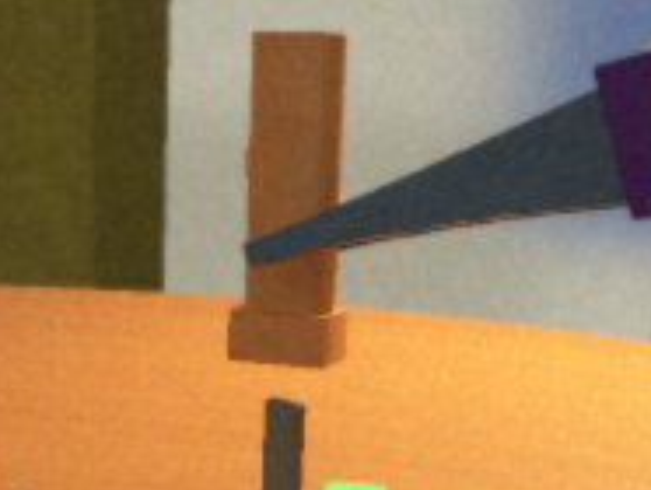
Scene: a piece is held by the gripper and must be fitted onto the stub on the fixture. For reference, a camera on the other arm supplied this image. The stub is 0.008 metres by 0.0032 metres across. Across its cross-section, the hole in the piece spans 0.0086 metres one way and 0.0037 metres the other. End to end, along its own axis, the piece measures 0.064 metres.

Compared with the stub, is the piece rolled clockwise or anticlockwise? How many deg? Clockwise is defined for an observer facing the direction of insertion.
Anticlockwise, 21°
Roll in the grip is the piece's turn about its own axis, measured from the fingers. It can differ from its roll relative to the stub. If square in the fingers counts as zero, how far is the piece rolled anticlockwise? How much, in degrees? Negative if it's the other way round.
+13
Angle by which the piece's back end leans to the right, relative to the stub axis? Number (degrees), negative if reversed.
0
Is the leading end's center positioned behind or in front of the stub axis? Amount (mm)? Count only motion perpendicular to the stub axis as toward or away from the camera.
Hard to tell from this view: probably between 10.0 mm in front and 3.0 mm behind. I'd look again from closer, or from another side.
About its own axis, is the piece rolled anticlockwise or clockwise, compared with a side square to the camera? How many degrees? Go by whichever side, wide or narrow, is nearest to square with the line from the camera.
Clockwise, 19°
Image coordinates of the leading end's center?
[287, 358]
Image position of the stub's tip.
[285, 399]
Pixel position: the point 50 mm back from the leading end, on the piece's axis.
[297, 104]
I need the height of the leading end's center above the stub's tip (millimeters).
8.3 mm
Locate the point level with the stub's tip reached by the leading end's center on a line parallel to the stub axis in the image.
[285, 399]
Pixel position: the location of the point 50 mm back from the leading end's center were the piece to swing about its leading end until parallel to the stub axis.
[297, 104]
